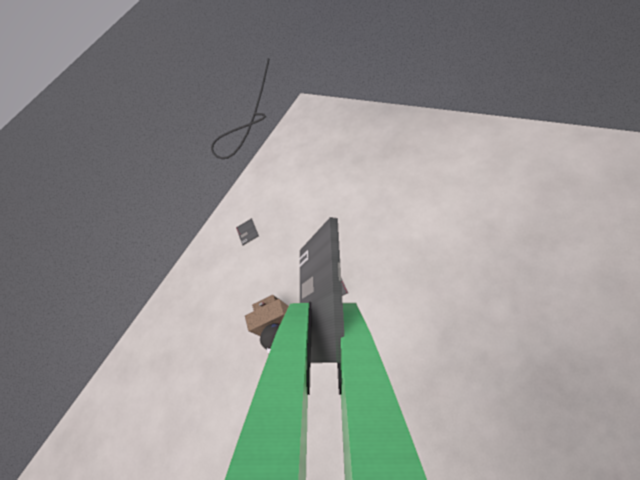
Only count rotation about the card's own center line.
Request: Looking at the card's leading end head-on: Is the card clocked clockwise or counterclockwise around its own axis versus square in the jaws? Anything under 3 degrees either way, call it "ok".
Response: counterclockwise
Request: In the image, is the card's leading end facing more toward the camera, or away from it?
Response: away
